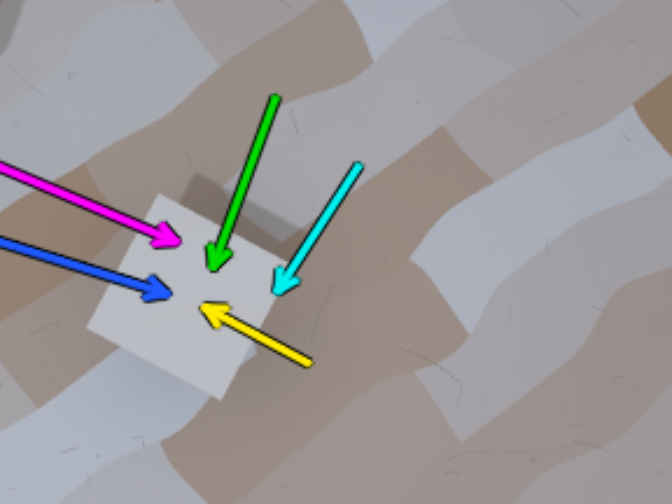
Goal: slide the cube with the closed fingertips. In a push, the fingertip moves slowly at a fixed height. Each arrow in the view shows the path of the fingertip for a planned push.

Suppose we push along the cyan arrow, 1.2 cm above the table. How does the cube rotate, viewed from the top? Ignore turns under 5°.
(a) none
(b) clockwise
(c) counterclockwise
b

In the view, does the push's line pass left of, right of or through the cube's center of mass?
Right of it

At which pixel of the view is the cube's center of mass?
(195, 302)

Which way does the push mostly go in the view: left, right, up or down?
down

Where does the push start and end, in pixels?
From (358, 166) to (277, 290)
